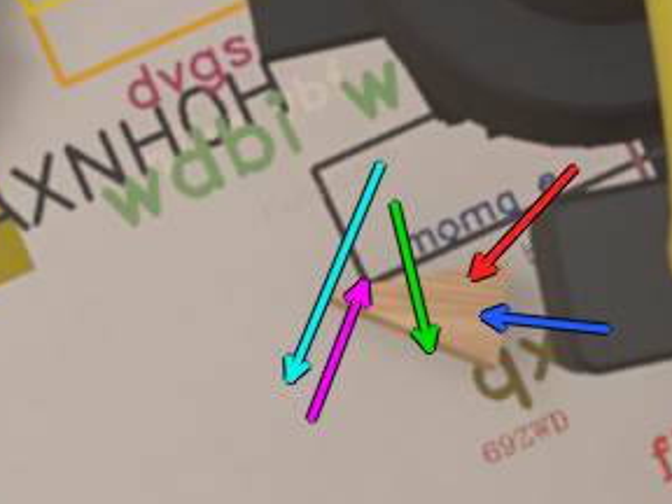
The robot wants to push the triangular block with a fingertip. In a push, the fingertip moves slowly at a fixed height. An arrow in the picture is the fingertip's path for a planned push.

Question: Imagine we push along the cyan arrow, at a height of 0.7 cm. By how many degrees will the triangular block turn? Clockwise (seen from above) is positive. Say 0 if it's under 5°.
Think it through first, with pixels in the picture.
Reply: The push goes from [380, 165] to [290, 379].
In the picture, it goes mostly down.
The center of mass is at [441, 310].
The push's line passes left of the center of mass.
Pushing down, left of the center of mass, turns it counterclockwise.
Answer: -35
